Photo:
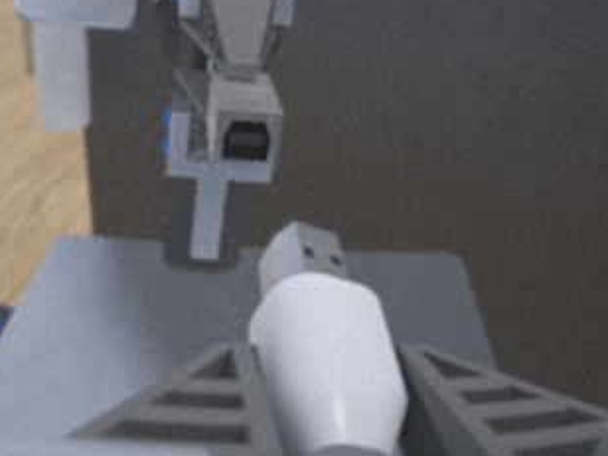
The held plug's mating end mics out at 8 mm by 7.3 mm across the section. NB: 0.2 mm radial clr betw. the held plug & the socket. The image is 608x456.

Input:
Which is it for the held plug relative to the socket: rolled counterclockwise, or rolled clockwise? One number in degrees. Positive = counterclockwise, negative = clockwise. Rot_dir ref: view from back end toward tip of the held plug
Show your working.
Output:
Across its tip, its midline runs from (271, 240) to (329, 259)
Matched to the socket, that would run from (268, 248) to (333, 251)
So it's rolled about 17° clockwise
Final answer: -17
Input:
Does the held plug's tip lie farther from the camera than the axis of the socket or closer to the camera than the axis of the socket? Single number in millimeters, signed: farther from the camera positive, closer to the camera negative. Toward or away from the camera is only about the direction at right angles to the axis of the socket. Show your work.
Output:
Tip at (301, 249), socket at (246, 141)
Gap along the axis ≈ 41.4 mm
Pushed straight in, it lands at (265, 126)
Its miss has a component of 9.0 px closer to the camera
Scale that way ≈ 5.24 px/mm
Offset = 9.0 / 5.24 = 1.7 mm
Final answer: -1.7
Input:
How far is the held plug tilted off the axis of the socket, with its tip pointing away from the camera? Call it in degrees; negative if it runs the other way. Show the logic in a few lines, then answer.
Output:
If it were straight, the held plug would be seen about 33° from end-on
It's seen about 39° from end-on
Its back end leans 39 - 33 = 6° farther from the camera, so its tip points closer to the camera
Final answer: -6
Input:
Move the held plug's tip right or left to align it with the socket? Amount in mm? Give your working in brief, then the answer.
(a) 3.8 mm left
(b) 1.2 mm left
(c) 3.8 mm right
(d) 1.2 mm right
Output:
Tip at (301, 249), socket at (246, 141)
Gap along the axis ≈ 41.4 mm
Pushed straight in, it lands at (265, 126)
Its miss has a component of 21.7 px right
Scale that way ≈ 5.66 px/mm
Offset = 21.7 / 5.66 = 3.8 mm
Final answer: a
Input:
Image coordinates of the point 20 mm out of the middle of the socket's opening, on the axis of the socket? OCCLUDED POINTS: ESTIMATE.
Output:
(257, 191)
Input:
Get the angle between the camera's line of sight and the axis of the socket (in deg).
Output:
23°
